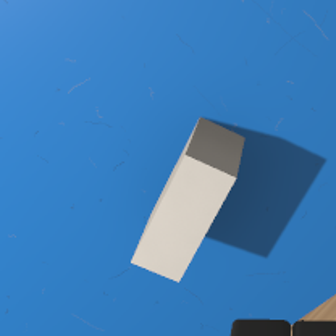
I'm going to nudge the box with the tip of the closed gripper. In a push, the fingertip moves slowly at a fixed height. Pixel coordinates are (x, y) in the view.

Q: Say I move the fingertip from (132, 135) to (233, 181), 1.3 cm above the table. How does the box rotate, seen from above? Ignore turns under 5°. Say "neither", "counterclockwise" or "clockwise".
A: clockwise
